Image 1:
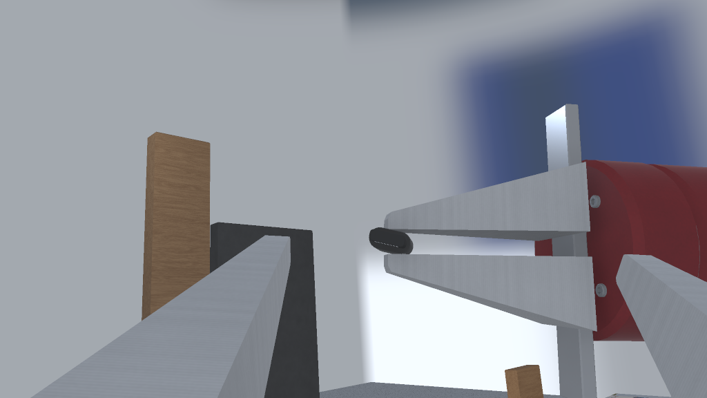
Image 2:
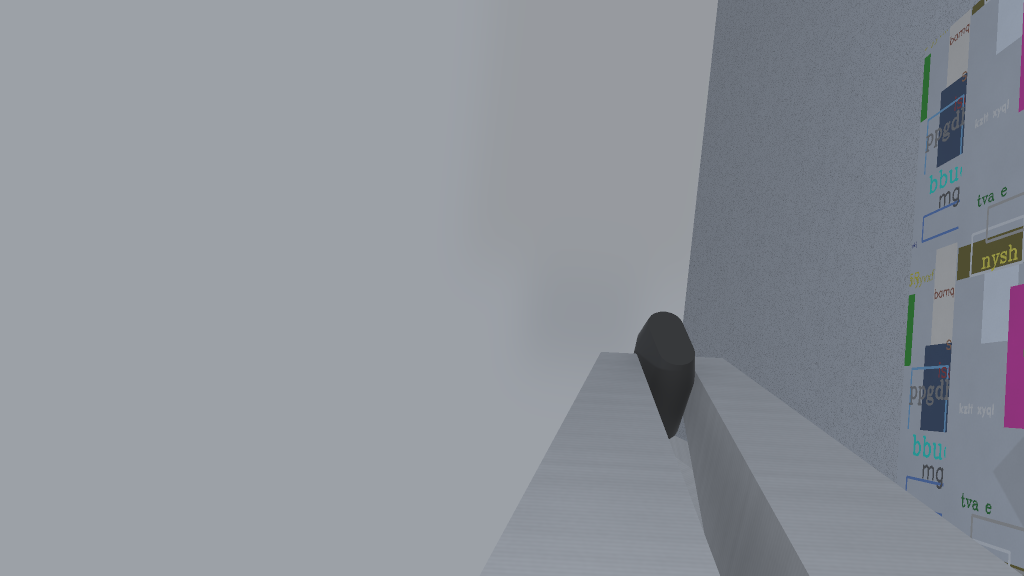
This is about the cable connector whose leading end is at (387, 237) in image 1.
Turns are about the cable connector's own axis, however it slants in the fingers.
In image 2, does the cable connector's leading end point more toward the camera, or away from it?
away
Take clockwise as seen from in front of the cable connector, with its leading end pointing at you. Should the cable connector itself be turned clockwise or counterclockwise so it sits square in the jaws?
counterclockwise
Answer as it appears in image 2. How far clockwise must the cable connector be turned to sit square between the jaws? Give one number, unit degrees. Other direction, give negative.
+13
